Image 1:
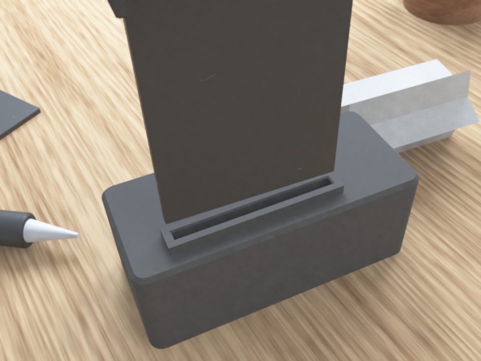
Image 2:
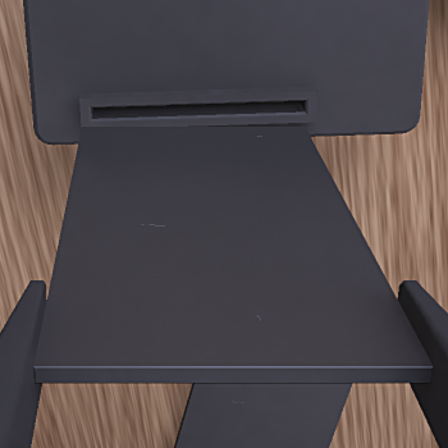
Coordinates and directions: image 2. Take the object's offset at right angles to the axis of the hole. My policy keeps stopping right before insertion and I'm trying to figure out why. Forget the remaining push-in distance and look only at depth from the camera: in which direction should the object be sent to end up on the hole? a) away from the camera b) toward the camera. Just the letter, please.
b
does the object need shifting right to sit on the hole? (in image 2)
yes
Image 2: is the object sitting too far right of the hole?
no
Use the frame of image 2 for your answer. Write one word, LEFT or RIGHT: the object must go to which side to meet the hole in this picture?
RIGHT
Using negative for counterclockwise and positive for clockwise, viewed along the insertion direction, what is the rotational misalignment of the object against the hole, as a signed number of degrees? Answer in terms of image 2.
+2°
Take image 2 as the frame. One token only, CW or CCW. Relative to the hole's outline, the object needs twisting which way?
CCW
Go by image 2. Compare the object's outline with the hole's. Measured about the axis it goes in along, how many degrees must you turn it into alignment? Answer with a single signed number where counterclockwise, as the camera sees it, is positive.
+2 degrees
